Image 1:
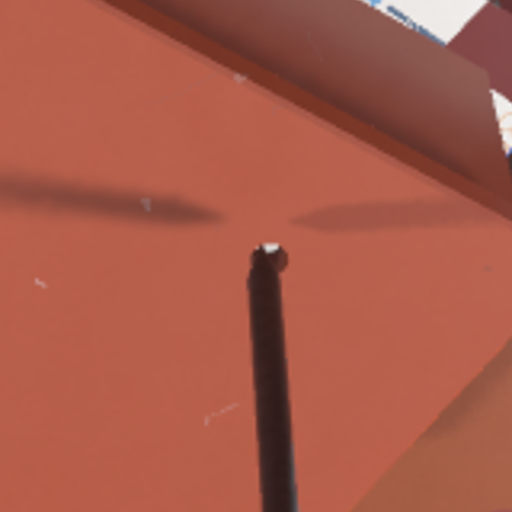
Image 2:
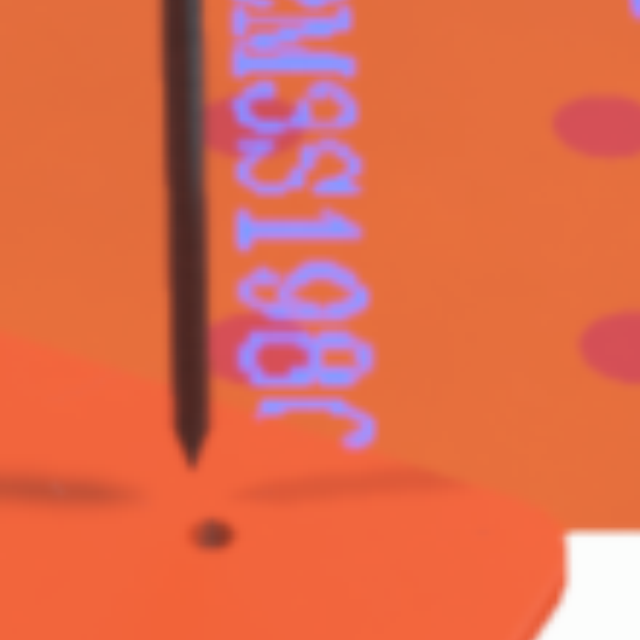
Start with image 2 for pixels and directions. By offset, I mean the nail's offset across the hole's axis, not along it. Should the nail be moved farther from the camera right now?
No

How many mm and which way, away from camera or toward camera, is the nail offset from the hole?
3.1 mm away from the camera.

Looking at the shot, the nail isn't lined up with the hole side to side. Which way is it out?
Left

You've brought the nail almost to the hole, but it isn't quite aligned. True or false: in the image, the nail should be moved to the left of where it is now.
False

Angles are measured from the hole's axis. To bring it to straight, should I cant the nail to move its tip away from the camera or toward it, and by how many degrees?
Tip toward the camera, 3.7°
